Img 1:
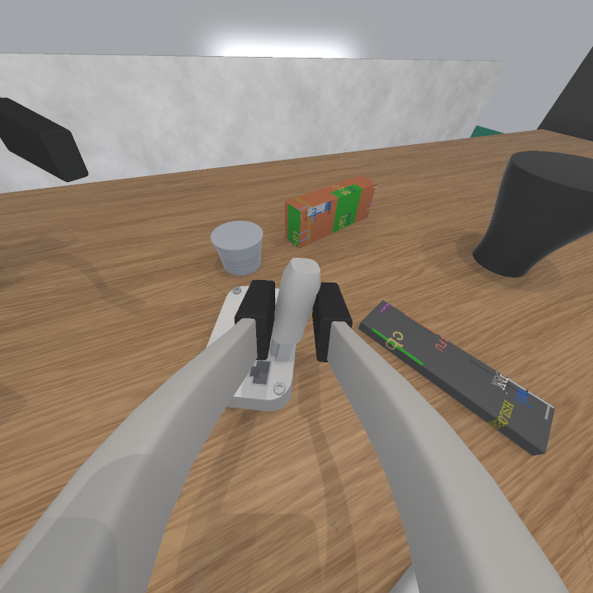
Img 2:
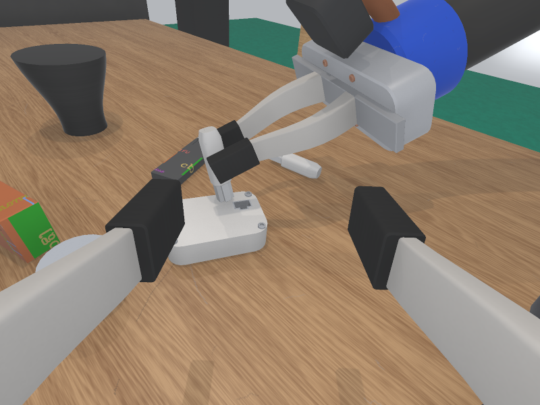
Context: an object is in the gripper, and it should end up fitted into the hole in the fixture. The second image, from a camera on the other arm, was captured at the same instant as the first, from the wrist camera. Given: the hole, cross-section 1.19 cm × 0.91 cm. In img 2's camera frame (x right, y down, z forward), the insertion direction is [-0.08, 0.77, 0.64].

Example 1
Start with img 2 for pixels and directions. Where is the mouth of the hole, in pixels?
(242, 204)

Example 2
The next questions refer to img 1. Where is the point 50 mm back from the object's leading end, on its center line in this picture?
(302, 275)

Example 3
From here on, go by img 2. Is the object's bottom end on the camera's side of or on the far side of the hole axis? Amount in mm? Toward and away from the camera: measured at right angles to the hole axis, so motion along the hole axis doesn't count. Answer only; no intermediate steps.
Far side, 5.3 mm

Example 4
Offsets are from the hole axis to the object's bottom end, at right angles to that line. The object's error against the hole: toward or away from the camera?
Away

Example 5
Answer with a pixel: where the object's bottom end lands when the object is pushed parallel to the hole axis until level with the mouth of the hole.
(225, 199)

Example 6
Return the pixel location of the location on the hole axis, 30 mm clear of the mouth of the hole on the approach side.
(243, 171)

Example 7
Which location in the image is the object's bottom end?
(225, 198)

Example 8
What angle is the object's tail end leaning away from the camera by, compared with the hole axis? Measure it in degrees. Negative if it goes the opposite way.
+8

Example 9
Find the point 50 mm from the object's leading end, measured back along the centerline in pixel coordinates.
(209, 135)

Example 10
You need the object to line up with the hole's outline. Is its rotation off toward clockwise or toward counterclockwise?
It's off toward counterclockwise.

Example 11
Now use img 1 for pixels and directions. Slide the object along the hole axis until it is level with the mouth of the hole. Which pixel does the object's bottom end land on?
(280, 353)

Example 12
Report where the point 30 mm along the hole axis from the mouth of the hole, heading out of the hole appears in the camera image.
(255, 341)

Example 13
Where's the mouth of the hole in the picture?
(261, 372)

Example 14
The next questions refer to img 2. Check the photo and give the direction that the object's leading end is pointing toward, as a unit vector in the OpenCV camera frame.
[0.14, 0.83, 0.54]

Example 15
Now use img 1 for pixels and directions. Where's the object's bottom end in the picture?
(280, 352)

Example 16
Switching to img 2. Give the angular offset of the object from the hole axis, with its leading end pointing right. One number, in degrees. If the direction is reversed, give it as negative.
+12

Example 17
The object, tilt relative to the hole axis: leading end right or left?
Right
